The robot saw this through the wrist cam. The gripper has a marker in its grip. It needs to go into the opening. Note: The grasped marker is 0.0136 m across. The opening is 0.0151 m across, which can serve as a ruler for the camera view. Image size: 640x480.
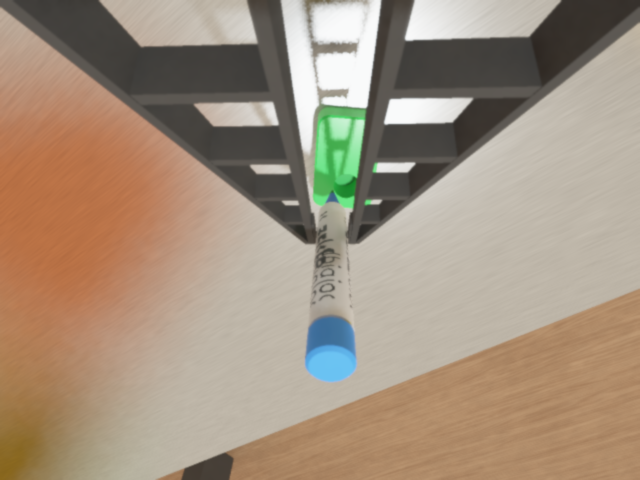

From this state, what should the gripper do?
Move the marker 8.4 mm right. Then guide it straight in.

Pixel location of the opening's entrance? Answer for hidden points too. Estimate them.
(346, 186)

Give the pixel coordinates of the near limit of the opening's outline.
(345, 173)

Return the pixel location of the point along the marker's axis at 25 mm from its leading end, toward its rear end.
(332, 209)

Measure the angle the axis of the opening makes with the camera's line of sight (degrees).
22°

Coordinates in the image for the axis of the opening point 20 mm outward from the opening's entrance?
(348, 200)

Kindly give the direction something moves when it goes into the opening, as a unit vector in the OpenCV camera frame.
[0.01, -0.51, 0.86]

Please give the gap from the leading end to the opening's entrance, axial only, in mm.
3.7 mm

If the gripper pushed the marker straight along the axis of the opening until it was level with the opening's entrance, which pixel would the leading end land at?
(332, 188)

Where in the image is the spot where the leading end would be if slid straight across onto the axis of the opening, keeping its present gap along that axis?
(347, 188)
